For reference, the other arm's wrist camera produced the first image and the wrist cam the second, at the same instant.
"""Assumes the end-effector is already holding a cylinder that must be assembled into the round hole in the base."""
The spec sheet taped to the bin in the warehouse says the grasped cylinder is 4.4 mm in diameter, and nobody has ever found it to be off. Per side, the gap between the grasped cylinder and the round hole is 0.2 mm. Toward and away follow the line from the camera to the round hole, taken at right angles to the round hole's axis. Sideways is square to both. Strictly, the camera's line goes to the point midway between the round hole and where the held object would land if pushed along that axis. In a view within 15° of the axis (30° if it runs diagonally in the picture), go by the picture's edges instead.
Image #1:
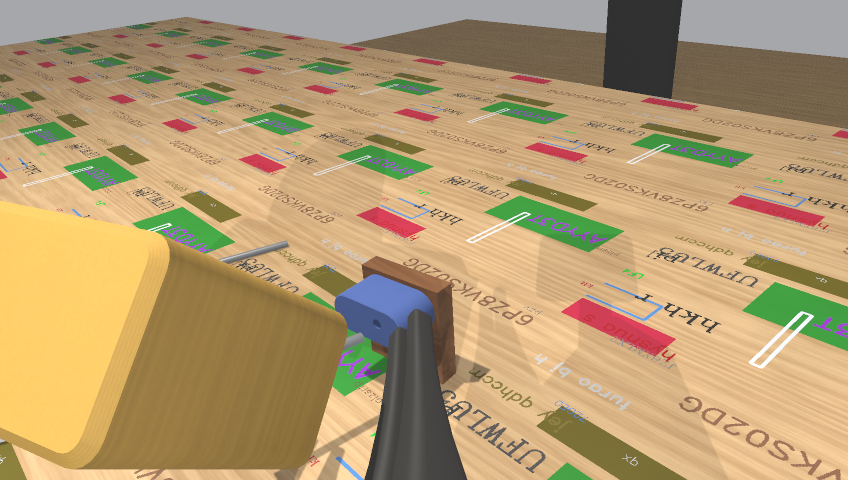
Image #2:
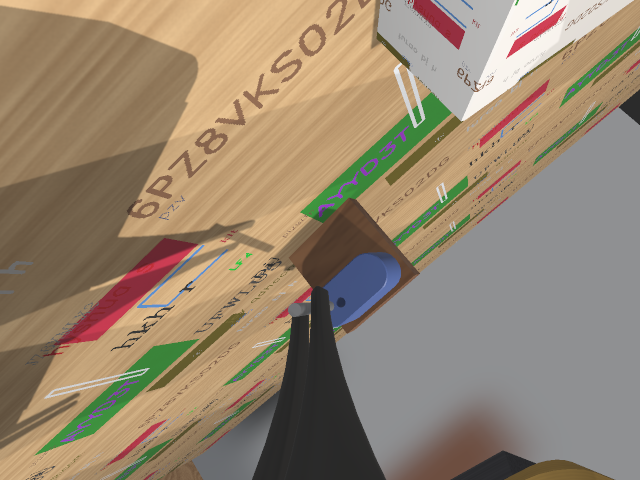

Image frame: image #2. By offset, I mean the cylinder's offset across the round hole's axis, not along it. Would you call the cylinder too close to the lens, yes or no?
No

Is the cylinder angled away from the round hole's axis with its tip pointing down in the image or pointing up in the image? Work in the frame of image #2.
Down

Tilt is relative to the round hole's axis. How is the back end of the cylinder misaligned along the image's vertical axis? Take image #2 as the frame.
Tilted up

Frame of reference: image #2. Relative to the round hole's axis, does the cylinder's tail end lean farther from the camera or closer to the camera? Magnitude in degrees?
Closer, 14 deg

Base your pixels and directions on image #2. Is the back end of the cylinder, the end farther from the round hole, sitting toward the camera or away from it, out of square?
Toward the camera
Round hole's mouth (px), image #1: (376, 324)
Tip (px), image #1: (361, 337)
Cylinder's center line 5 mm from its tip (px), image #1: (351, 341)
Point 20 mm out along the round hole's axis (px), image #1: (344, 346)
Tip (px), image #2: (329, 306)
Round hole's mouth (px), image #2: (340, 302)
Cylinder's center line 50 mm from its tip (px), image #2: (300, 309)
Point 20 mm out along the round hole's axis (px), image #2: (322, 307)
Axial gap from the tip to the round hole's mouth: 1.1 cm
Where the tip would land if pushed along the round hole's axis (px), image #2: (338, 303)
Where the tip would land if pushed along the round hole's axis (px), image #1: (378, 325)
